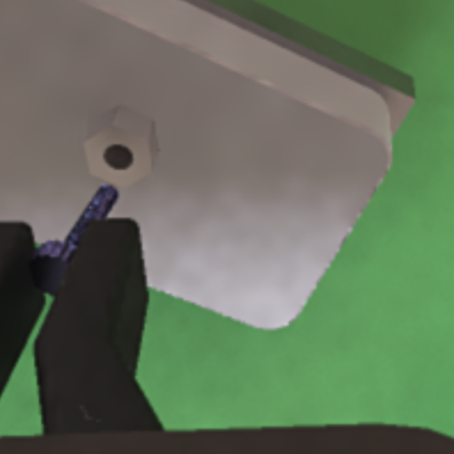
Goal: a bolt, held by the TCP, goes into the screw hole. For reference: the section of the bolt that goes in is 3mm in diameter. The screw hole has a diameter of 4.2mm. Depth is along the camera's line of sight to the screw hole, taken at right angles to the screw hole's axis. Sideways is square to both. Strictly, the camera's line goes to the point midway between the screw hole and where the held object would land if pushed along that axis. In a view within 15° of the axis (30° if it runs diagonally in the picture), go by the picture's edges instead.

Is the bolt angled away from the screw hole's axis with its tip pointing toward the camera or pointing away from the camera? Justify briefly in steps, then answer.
If it were straight, the bolt would be seen about 34° from end-on
It's seen about 44° from end-on
Its tail end leans 44 - 34 = 10° away from the camera, so its tip points toward the camera
Answer: Toward
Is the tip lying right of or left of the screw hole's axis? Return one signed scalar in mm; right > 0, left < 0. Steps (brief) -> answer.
Tip at (109, 192), screw hole at (118, 157)
Gap along the axis ≈ 8.1 mm
Pushed straight in, it lands at (119, 162)
Its miss has a component of 2.5 px right
Scale that way ≈ 7.29 px/mm
Offset = 2.5 / 7.29 = 0.3 mm
Answer: 0.3
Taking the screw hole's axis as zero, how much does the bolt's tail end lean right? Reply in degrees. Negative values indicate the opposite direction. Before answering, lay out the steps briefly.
Tip at (109, 192)
10 mm back along its center line: (80, 237)
If it were straight, that would be at (95, 233)
The difference has a component of 13.8 px left
At about 8.04 px/mm, that's 13.8 / 8.04 = 1.7 mm
Its tail end leans asin(1.7 / 10) = 10° that way, so its tip points right
Answer: -10
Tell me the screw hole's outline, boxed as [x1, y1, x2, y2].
[103, 144, 133, 169]
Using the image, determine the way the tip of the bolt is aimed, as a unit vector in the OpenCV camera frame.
[0.18, -0.61, 0.77]
